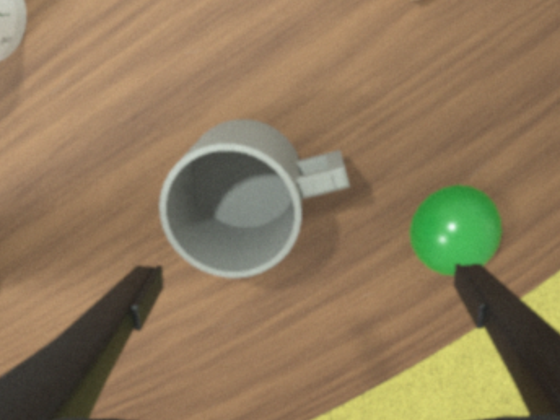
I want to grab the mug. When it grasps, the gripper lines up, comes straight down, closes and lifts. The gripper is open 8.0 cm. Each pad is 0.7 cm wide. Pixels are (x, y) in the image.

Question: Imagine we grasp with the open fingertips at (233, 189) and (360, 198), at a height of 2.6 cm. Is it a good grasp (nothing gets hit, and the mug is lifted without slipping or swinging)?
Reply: Yes
